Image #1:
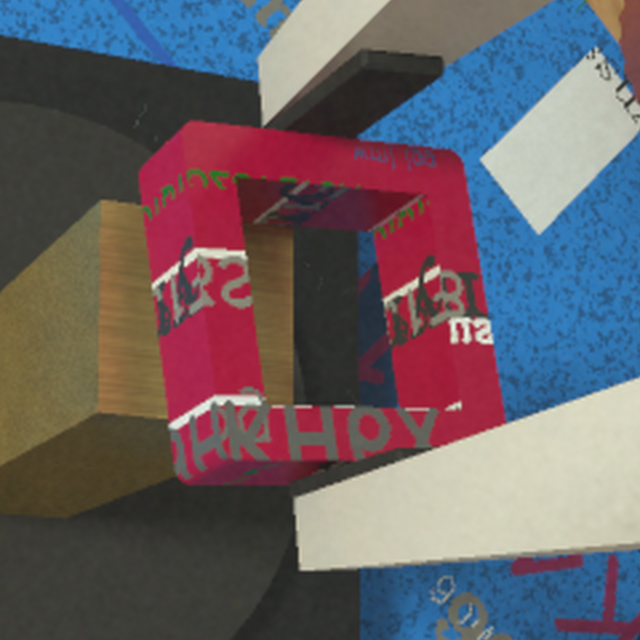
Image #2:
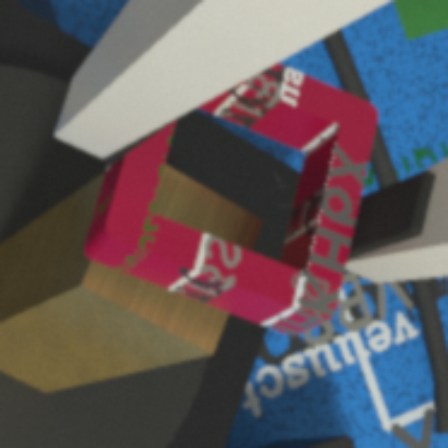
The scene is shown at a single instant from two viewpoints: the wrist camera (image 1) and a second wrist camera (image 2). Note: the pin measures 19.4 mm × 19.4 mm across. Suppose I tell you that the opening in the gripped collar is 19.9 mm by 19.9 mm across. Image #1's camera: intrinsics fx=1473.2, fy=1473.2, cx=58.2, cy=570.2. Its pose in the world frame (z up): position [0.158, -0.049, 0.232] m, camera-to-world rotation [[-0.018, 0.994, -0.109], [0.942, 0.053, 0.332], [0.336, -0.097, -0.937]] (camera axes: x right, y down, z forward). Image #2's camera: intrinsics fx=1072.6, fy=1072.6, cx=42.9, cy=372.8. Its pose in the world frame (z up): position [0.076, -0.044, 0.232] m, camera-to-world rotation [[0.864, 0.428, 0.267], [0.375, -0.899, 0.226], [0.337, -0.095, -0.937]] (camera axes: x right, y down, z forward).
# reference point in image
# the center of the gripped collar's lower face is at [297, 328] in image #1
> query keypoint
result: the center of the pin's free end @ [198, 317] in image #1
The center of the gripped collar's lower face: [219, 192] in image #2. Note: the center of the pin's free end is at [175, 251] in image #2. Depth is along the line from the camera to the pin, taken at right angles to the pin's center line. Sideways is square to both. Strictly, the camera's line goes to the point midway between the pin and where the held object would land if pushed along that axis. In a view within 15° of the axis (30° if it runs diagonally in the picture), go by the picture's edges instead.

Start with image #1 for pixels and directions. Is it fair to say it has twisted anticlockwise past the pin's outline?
Yes
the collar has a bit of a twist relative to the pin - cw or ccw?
ccw
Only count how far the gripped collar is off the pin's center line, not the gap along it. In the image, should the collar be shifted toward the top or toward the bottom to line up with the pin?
Toward the top
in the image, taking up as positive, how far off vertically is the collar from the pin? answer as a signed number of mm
-5 mm
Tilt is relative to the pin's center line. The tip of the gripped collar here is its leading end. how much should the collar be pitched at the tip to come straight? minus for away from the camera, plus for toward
-6°
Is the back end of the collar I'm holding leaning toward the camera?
No.
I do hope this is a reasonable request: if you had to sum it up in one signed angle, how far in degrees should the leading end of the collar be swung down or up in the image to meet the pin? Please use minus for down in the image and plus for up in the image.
+3°
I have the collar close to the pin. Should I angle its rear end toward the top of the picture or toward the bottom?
Bottom
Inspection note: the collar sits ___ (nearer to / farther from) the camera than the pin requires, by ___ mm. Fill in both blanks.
Farther from, 6 mm
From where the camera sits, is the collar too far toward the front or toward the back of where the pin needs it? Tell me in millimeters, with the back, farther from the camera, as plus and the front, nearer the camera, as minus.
+6 mm
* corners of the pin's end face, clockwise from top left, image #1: [101, 199], [293, 227], [293, 430], [97, 412]
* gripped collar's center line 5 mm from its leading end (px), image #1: [329, 308]
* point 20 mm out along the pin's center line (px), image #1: [307, 251]
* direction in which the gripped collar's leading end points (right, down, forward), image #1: [-0.40, 0.20, 0.90]
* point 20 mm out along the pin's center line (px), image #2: [259, 214]
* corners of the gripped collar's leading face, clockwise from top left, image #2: [141, 48], [344, 134], [298, 339], [80, 256]
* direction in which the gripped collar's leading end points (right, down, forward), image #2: [-0.27, 0.20, 0.94]
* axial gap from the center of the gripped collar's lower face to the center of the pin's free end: 4 mm
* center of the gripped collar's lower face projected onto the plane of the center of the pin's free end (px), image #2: [205, 199]
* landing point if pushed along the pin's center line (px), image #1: [278, 338]
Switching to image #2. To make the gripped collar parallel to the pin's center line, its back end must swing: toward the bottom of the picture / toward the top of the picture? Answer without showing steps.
down
